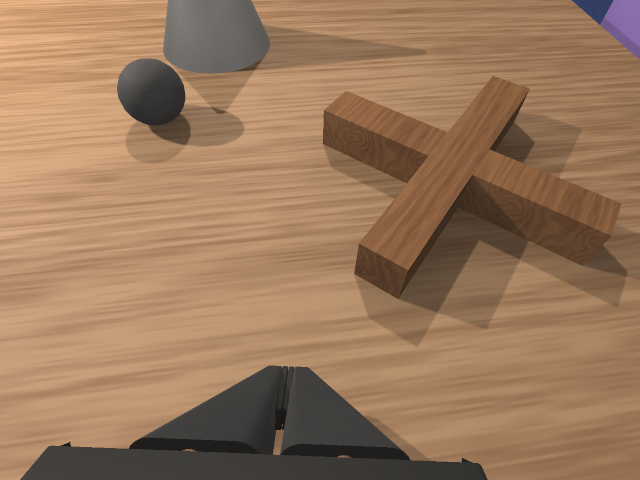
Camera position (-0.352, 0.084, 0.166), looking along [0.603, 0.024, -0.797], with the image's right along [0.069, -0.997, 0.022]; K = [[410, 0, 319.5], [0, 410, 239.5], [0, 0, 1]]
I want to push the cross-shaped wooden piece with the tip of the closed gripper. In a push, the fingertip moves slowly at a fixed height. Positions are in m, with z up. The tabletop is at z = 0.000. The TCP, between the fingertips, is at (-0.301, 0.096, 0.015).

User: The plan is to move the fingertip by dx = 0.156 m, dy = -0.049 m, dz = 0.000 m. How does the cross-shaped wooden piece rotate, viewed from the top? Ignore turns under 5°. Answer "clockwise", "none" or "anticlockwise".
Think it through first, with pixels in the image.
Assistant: The push goes from (288, 375) to (400, 121).
In the image, it goes mostly up.
The center of mass is at (452, 169).
The push's line passes left of the center of mass.
Pushing up, left of the center of mass, turns it clockwise.
Answer: clockwise
